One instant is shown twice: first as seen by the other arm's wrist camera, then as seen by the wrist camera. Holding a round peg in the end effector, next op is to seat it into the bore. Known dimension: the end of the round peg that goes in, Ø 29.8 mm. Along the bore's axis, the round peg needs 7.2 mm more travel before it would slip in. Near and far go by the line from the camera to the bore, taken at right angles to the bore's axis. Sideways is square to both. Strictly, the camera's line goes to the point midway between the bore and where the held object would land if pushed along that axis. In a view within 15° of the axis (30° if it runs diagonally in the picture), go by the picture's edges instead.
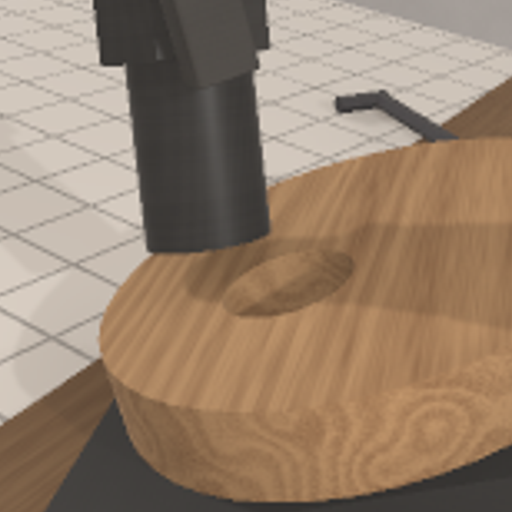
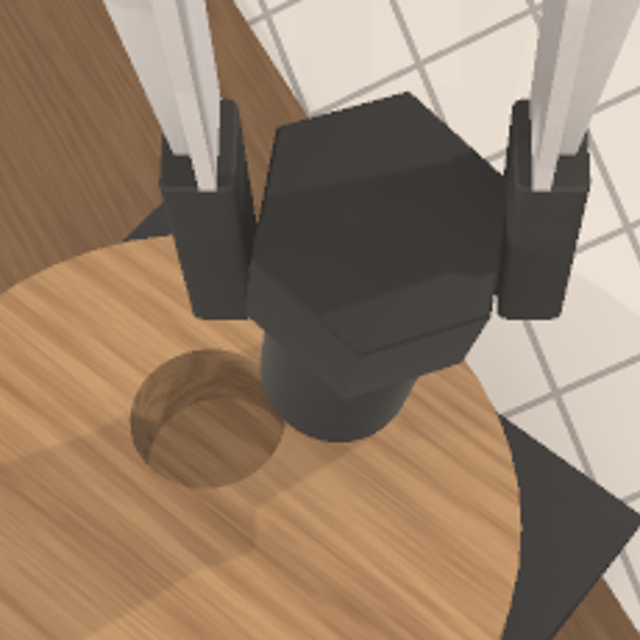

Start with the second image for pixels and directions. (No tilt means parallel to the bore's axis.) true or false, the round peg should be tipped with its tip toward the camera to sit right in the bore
true

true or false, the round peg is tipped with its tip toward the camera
false

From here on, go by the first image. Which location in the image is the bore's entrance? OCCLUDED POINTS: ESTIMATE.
(288, 282)

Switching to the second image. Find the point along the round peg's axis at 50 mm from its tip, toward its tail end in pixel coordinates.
(369, 268)

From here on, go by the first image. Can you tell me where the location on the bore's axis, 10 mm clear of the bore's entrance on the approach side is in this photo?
(277, 244)

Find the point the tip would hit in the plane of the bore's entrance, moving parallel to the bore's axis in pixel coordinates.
(217, 265)

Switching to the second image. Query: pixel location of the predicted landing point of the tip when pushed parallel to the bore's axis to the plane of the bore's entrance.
(337, 386)

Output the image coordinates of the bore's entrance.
(207, 417)

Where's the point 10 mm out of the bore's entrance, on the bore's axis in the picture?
(200, 392)

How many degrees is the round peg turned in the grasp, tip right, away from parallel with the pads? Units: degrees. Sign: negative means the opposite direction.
-8

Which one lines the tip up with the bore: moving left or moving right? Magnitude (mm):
Left, 26.7 mm

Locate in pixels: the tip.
(336, 368)

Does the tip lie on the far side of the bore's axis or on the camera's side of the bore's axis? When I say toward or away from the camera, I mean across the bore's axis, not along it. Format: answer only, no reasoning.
Far side

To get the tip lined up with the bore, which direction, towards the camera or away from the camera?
Towards

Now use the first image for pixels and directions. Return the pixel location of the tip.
(209, 240)

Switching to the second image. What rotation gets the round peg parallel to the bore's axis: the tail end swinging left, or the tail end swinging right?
Left

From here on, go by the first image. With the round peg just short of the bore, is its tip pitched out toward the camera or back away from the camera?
Out toward the camera

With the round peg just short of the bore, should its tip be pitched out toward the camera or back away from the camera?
Back away from the camera

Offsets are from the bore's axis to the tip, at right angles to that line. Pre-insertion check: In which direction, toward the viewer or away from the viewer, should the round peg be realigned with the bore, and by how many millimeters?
Toward the viewer, 22.4 mm

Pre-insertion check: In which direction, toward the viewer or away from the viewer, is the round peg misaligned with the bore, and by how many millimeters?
Away from the viewer, 22.4 mm
